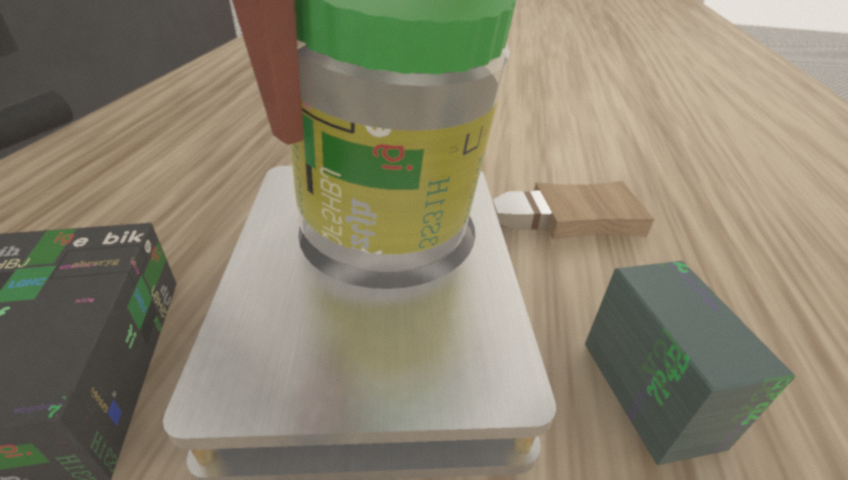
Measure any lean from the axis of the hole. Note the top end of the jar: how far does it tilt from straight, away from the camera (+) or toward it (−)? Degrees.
-6°

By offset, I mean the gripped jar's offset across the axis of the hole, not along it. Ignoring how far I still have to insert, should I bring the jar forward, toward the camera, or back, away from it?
I should bring it forward.

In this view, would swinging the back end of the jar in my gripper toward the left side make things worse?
No

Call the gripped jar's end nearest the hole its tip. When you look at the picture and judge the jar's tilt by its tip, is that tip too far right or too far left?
The tip is too far left.

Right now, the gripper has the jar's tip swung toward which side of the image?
Left

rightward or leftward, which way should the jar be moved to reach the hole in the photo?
rightward

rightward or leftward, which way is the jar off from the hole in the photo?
leftward

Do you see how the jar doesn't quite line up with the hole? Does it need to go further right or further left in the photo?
It needs to go further right.
